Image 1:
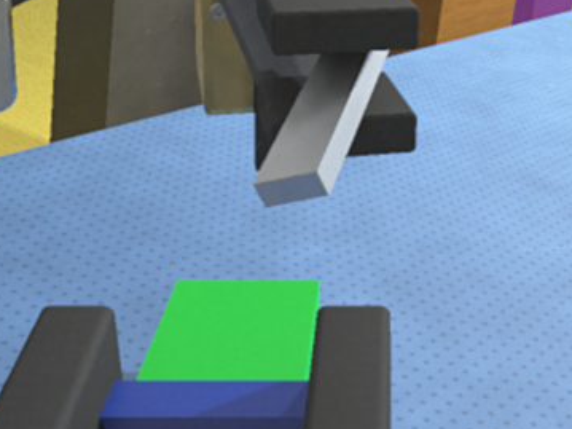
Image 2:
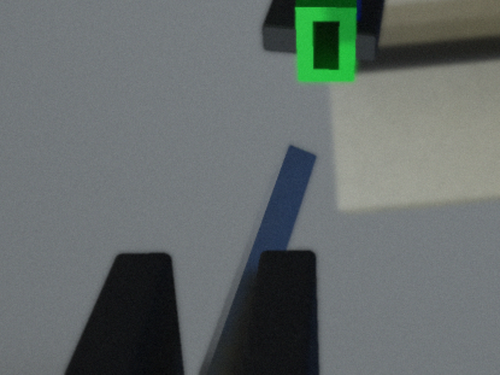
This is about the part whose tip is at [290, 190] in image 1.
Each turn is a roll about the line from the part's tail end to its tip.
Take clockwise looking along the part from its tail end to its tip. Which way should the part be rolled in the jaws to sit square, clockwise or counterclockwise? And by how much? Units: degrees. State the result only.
Counterclockwise, 20 degrees

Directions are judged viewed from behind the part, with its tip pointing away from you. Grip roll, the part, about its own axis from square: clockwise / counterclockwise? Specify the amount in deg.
Clockwise, 20 degrees

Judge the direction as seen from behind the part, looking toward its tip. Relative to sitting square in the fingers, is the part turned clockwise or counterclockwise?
Clockwise
